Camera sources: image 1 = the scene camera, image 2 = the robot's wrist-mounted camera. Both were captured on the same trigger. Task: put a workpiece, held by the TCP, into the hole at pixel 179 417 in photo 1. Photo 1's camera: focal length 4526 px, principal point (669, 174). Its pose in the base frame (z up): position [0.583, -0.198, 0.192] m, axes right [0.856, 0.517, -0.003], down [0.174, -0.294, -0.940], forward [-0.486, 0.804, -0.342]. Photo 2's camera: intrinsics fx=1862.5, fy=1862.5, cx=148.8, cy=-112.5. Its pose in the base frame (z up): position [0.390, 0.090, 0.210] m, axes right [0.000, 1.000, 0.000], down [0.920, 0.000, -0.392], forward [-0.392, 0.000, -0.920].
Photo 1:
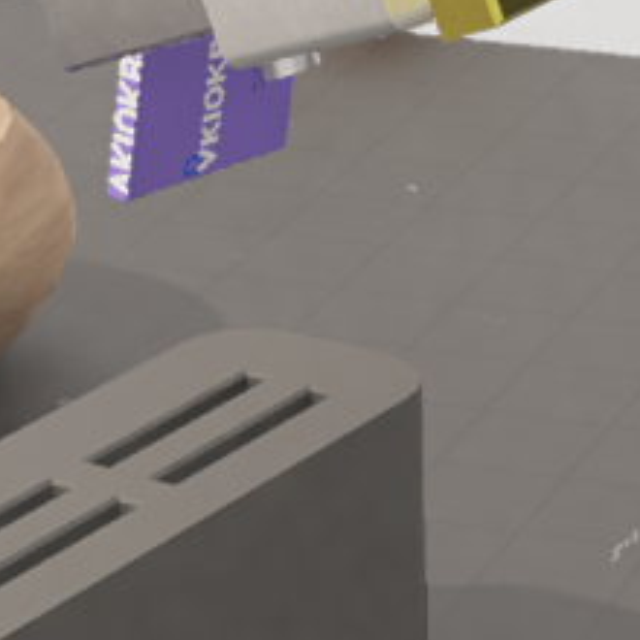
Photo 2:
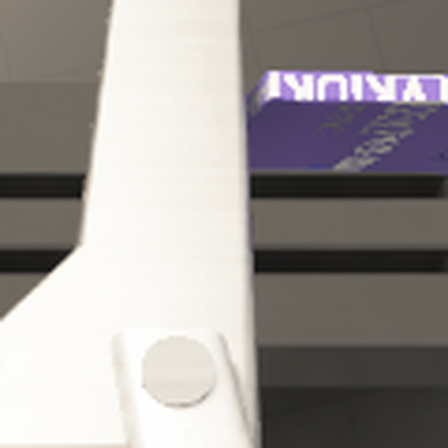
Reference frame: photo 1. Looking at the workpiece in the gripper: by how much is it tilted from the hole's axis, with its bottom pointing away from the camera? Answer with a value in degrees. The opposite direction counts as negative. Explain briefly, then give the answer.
Bottom at (198, 172)
10 mm back along its center line: (209, 66)
If it were straight, that would be at (193, 66)
The difference has a component of 0.4 px away from the camera
At about 3.57 px/mm, that's 0.4 / 3.57 = 0.1 mm
Its rear end leans asin(0.1 / 10) = 1° that way, so its bottom points towards the camera
=> -1
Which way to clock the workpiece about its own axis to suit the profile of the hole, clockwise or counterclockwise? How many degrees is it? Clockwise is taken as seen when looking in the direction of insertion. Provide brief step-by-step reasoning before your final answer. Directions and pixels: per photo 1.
Across its bottom, its midline runs from (188, 169) to (207, 175)
Matched to the hole, that would run from (188, 169) to (207, 175)
So it's rolled about 0°
=> 0°
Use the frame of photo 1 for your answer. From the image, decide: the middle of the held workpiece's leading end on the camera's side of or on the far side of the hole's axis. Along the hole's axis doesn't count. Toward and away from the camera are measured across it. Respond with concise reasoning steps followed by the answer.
Photo 1: bottom at (198, 172), hole at (179, 417)
Photo 2: bottom at (347, 159), hole at (326, 186)
Let g be the gap along the axis, d the offset away from photo 1's camera, and s the offset to the right in photo 1
s ≈ 2.7 mm
In photo 1 it looks 21.9 mm out along the axis: 0.92 g + 0.39 d = 21.9
In photo 2 it looks 2.9 mm out along the axis: 0.26 g + 0.83 d - 0.5 s = 2.9
Solving: g = 24.9 mm, d = -2.7 mm
=> camera's side
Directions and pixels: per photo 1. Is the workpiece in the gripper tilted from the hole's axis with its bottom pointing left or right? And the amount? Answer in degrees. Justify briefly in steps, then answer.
Bottom at (198, 172)
10 mm back along its center line: (209, 66)
If it were straight, that would be at (193, 66)
The difference has a component of 16.1 px right
At about 11.28 px/mm, that's 16.1 / 11.28 = 1.4 mm
Its rear end leans asin(1.4 / 10) = 8° that way, so its bottom points left
=> 8° left
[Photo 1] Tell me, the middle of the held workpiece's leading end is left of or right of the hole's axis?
right
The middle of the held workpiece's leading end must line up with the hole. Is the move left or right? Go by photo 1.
left
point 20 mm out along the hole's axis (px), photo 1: (170, 214)
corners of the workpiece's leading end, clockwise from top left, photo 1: (106, 196), (266, 142), (285, 148), (125, 203)
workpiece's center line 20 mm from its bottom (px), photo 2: (399, 119)
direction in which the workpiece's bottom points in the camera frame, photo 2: [-0.10, 0.29, 0.95]
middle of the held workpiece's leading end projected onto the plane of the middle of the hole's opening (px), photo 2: (322, 224)
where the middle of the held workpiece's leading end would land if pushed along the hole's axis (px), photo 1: (208, 427)
